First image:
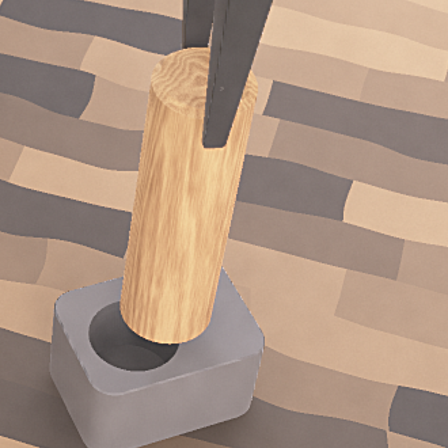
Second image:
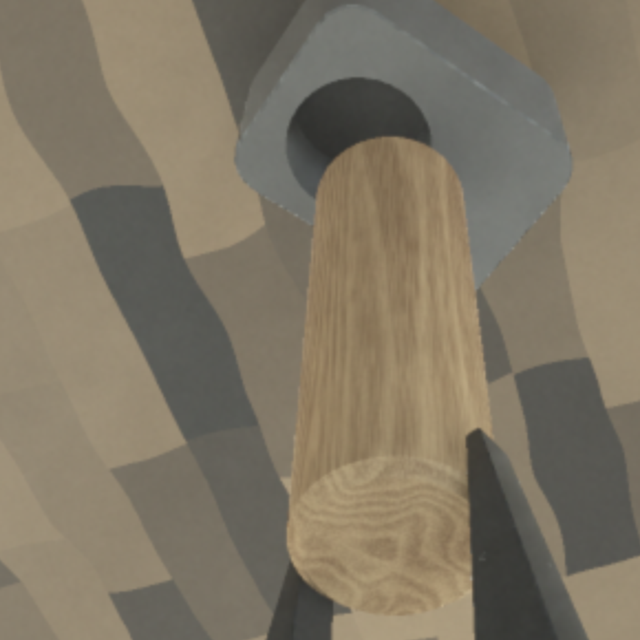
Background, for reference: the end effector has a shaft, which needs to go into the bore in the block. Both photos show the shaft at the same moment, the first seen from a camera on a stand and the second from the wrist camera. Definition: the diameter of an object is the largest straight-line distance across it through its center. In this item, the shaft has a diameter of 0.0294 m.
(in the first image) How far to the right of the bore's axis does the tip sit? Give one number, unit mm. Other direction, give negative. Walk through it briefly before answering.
Tip at (165, 312), bore at (134, 335)
Gap along the axis ≈ 10.2 mm
Pushed straight in, it lands at (161, 332)
Its miss has a component of 26.9 px right
Scale that way ≈ 3.09 px/mm
Offset = 26.9 / 3.09 = 8.7 mm
Answer: 8.7
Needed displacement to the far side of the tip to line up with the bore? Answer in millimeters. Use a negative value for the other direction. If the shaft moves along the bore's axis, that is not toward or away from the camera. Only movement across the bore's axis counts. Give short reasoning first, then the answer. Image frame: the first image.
The first image: tip at (165, 312), bore at (134, 335)
The second image: tip at (390, 200), bore at (359, 148)
Let g be the gap along the axis, d the offset away from the first image's camera, and s the offset to the right in the first image
s ≈ 8.7 mm
In the first image it looks 8.7 mm out along the axis: 0.64 g + 0.77 d - 0.01 s = 8.7
In the second image it looks 10.0 mm out along the axis: 0.42 g - 0.43 d + 0.8 s = 10.0
Solving: g = 10.2 mm, d = 2.9 mm
Answer: -2.9
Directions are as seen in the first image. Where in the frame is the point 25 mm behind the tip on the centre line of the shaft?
(174, 260)
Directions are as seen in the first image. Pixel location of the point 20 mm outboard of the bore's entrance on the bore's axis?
(139, 294)
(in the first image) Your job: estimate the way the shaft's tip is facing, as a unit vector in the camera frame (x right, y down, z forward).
[-0.05, 0.65, 0.76]
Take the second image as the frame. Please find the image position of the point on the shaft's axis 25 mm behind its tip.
(391, 264)
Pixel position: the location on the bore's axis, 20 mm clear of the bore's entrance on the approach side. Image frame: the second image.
(357, 192)
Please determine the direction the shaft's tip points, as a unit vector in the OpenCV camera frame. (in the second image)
[-0.01, -0.60, 0.80]
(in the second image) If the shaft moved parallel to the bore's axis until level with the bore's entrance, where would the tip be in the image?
(389, 178)
